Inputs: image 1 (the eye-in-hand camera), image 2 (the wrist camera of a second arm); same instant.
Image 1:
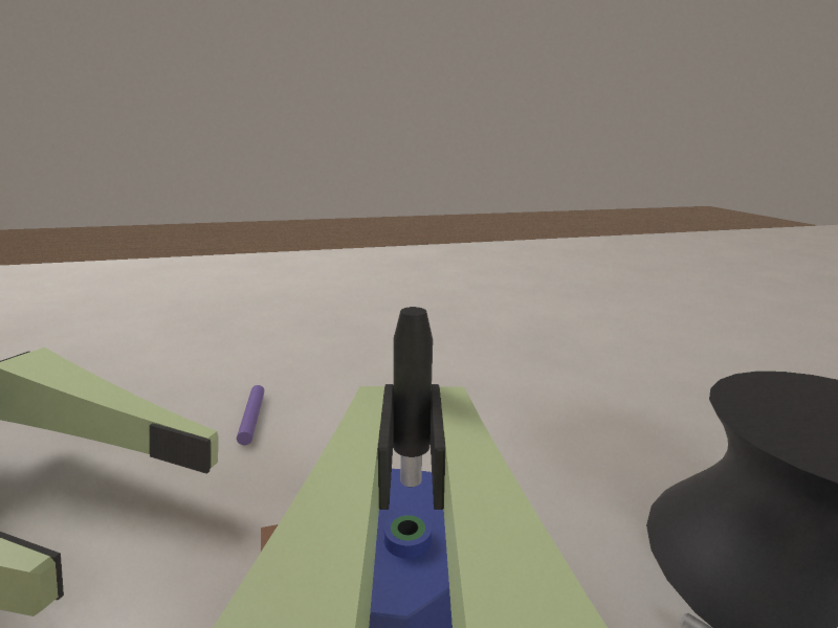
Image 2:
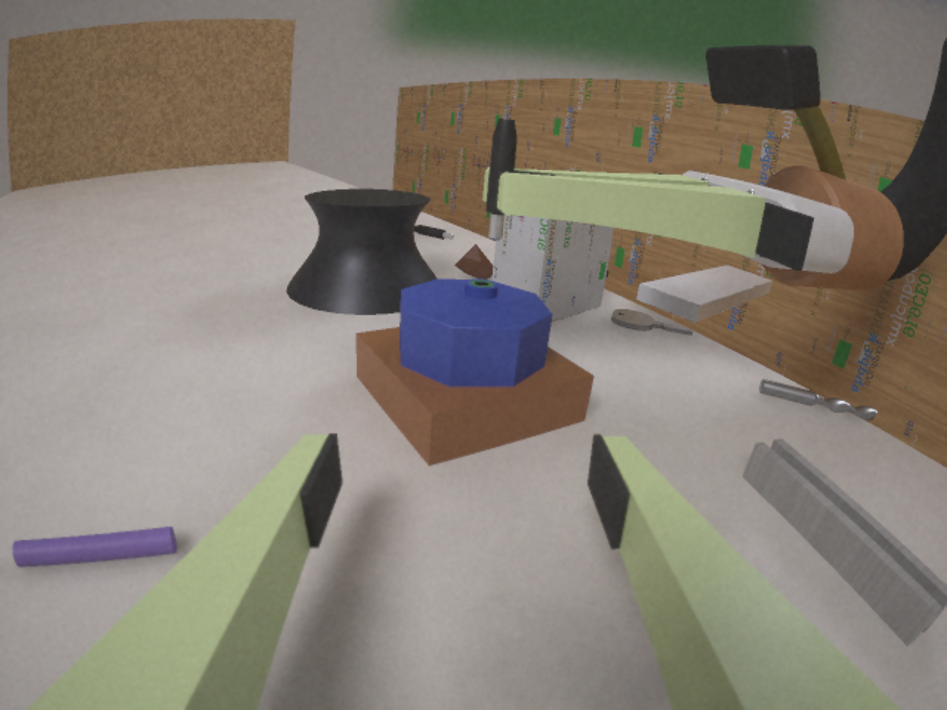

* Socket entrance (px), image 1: [407, 527]
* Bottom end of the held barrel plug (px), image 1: [410, 482]
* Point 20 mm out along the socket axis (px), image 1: [408, 466]
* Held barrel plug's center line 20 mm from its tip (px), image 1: [411, 414]
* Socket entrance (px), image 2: [481, 283]
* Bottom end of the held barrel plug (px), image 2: [495, 239]
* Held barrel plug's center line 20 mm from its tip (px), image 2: [500, 189]
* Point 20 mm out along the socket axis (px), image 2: [486, 234]
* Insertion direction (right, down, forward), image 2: [-0.08, 0.91, 0.42]
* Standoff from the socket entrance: 18.1 mm
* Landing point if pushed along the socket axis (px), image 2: [490, 283]
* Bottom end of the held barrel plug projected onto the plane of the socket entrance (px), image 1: [410, 538]

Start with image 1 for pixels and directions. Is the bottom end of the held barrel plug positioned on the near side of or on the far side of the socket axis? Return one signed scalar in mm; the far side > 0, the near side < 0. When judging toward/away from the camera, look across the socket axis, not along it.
-4.1
